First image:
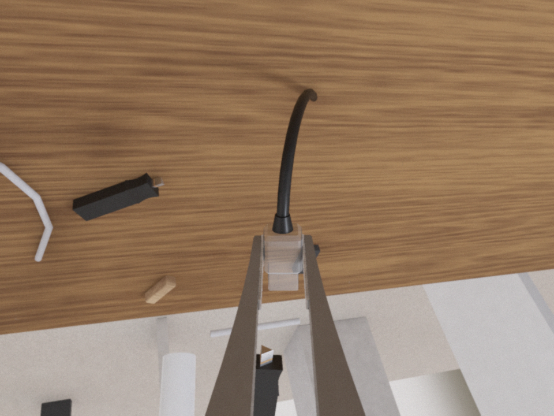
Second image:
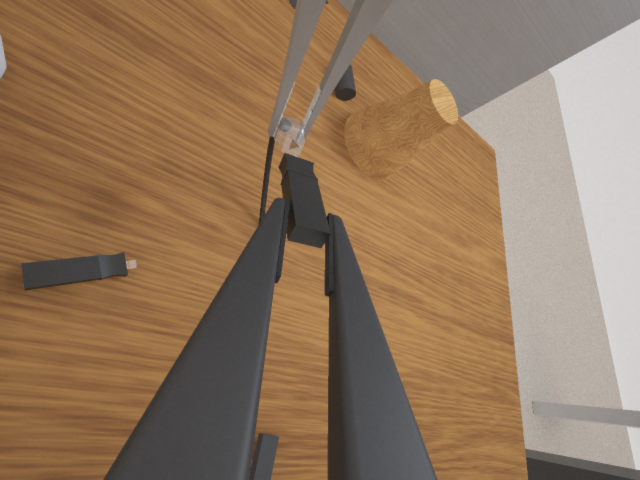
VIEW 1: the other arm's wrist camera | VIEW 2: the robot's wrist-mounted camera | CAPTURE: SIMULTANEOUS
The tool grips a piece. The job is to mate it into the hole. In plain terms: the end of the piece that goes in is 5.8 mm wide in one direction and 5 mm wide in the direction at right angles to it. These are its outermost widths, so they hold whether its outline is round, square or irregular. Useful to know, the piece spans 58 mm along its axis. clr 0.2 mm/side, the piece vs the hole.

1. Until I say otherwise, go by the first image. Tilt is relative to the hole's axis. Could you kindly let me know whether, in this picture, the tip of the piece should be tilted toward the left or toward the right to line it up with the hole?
The tip should be tilted toward the left.
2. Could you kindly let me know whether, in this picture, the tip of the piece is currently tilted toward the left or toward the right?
The tip is tilted toward the right.
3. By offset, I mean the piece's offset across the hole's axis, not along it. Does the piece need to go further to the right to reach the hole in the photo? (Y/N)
Y
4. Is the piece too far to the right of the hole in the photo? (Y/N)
N
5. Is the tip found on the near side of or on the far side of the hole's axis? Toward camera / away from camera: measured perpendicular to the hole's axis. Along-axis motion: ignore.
Near side
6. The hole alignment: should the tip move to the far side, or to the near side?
Far side
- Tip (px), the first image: (265, 349)
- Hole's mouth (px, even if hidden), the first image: (283, 282)
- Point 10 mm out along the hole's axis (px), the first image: (283, 303)
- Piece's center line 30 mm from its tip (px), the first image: (259, 402)
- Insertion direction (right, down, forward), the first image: [-0.02, -0.92, -0.40]
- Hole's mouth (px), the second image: (293, 145)
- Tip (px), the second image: (295, 158)
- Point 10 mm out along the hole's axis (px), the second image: (297, 154)
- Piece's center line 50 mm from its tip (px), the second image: (306, 223)
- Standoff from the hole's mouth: 27.8 mm
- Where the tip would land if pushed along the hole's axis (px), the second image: (284, 131)
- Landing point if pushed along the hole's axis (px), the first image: (263, 293)
